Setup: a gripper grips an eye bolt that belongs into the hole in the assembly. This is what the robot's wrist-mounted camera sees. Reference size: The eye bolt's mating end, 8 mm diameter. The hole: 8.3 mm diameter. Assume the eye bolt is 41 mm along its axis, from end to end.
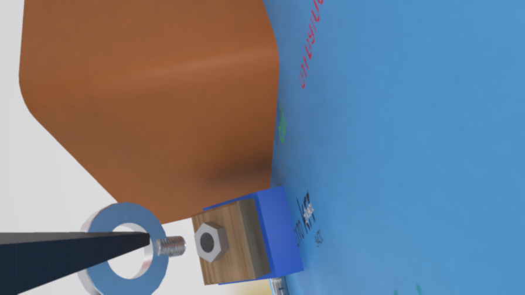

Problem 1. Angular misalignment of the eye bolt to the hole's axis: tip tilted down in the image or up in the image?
Down
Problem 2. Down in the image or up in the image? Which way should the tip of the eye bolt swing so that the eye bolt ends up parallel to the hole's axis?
Up
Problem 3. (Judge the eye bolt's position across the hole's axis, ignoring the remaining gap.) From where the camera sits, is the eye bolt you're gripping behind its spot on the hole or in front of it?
Behind
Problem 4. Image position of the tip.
[179, 245]
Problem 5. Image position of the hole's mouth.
[207, 242]
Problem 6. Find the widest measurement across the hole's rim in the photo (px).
21 px
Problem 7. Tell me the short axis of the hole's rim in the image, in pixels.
14 px
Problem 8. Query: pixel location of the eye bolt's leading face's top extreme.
[178, 235]
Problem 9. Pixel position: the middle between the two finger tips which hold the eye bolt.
[145, 269]
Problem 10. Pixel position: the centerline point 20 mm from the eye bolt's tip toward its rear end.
[136, 250]
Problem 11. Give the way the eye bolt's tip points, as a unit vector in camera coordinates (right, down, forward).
[0.56, 0.14, 0.82]
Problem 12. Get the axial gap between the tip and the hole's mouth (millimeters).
12.9 mm
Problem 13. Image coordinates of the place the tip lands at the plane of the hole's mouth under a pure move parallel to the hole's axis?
[203, 239]
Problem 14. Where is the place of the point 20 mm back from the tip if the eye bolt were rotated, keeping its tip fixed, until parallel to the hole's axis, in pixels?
[133, 256]
